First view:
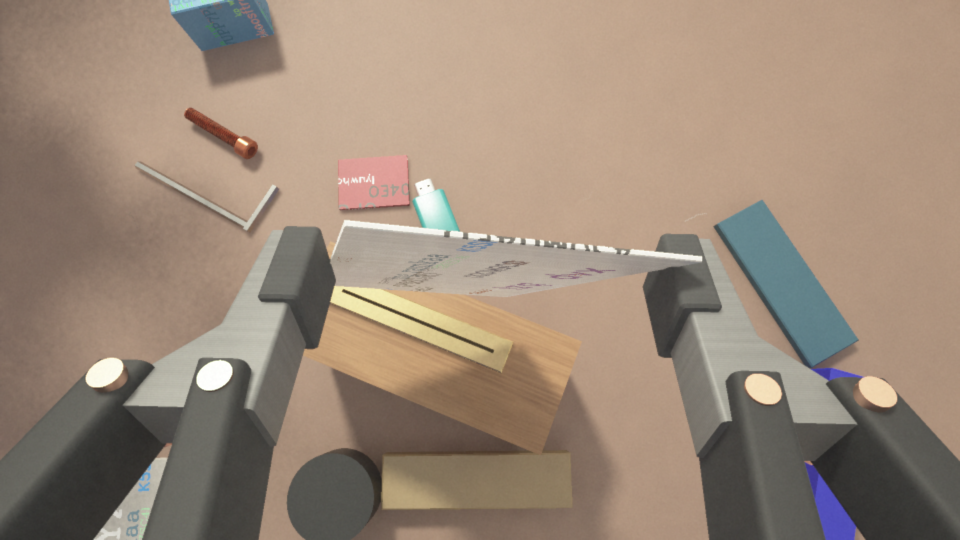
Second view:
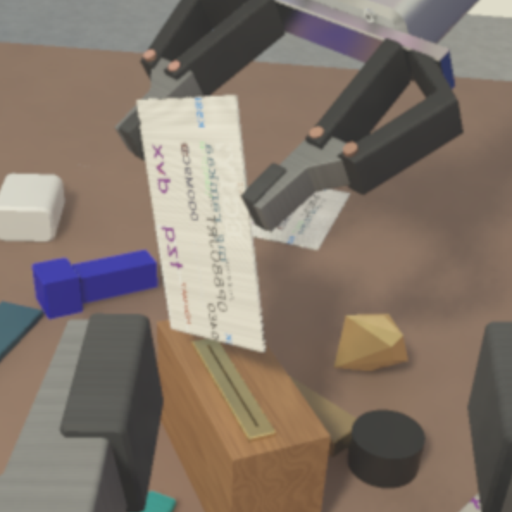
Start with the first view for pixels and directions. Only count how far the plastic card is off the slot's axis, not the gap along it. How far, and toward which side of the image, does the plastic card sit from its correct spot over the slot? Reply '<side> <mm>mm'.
right 2.8mm
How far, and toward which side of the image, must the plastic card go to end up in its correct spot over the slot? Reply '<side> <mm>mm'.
left 2.8mm
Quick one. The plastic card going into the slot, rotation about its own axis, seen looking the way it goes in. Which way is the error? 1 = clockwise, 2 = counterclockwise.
2
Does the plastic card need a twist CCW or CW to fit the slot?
It needs a 21° twist CW.
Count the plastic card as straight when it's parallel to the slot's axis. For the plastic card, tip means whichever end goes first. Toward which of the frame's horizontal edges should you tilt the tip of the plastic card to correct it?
Toward the bottom edge
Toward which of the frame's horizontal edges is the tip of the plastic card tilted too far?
Toward the top edge
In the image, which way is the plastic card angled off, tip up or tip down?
Tip up
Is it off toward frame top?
Yes
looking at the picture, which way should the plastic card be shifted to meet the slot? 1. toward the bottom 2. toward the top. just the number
1
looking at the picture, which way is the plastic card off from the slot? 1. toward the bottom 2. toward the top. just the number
2
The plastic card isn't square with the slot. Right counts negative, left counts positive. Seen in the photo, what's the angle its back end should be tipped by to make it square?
18°
